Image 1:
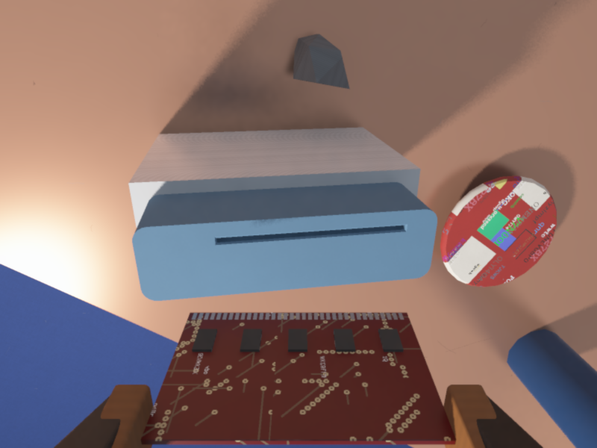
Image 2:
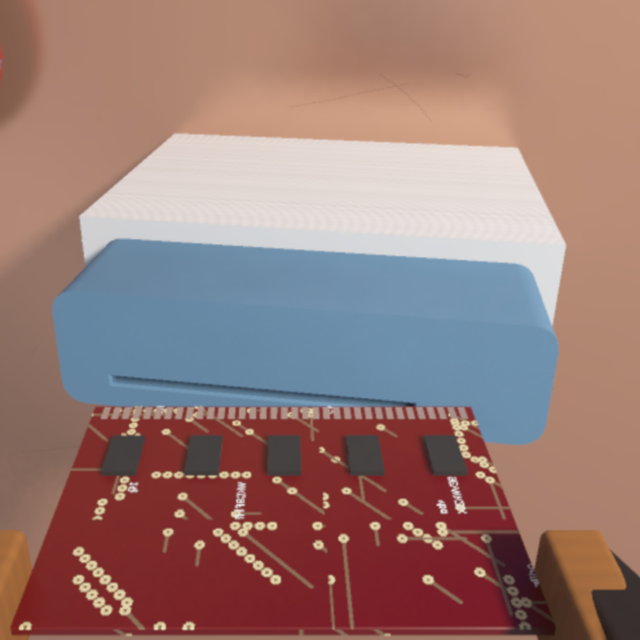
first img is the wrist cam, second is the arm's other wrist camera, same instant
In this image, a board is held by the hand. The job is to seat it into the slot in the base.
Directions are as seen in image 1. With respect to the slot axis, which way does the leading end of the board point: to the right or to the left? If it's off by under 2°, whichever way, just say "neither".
Right

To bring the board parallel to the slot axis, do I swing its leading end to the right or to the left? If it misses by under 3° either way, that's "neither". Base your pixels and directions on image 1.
Left

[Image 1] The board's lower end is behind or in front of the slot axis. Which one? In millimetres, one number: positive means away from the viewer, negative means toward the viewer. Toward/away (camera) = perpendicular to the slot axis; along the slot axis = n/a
12

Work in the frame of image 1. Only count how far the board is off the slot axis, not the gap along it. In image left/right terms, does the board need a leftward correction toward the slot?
No

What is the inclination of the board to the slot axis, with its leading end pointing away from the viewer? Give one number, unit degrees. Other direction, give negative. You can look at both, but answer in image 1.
3

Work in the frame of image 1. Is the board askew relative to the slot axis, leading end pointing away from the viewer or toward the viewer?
Away

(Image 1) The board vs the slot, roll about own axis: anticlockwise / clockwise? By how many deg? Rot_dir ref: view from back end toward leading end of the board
0°
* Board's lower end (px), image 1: x=298, y=314
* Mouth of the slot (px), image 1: x=314, y=234
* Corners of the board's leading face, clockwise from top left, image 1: x=194, y=312, x=402, y=312, x=401, y=316, x=195, y=316
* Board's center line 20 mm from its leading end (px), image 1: x=298, y=355
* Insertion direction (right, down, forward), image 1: [-0.16, -0.41, 0.90]
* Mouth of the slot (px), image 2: x=258, y=394
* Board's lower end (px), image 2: x=283, y=409
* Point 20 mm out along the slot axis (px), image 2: x=240, y=448
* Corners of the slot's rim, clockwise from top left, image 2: x=115, y=377, x=408, y=404, x=408, y=411, x=116, y=384
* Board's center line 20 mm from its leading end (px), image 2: x=283, y=481
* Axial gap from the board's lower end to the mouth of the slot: 27 mm
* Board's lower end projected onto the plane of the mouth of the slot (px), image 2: x=301, y=339
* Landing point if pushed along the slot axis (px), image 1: x=287, y=272
